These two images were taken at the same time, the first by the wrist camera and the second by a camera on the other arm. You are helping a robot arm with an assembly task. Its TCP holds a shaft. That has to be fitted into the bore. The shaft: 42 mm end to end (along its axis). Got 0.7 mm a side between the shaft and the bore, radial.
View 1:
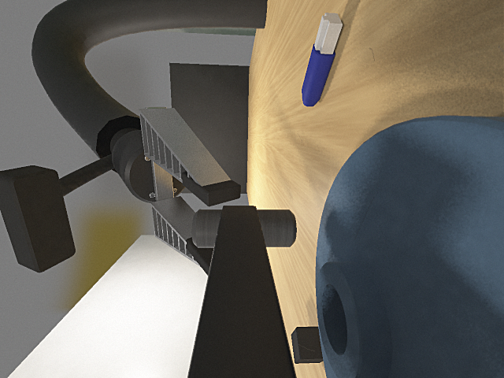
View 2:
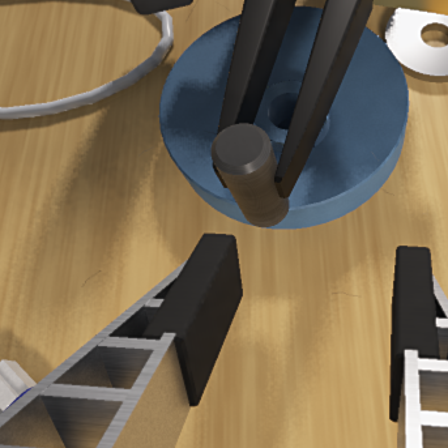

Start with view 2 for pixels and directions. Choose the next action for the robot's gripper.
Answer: Move the shaft 18.0 mm to the right and 37.4 mm away from the viewer. Then slide it straight in.
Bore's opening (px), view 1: [333, 317]
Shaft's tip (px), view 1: [293, 228]
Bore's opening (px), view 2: [290, 110]
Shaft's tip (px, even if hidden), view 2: [266, 207]
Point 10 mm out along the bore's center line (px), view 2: [286, 95]
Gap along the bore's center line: 2.6 mm
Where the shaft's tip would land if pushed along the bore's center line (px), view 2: [268, 210]
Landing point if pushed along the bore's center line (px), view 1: [299, 228]
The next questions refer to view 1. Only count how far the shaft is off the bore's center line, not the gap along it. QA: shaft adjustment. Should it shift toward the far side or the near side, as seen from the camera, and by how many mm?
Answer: Near side, 29.9 mm
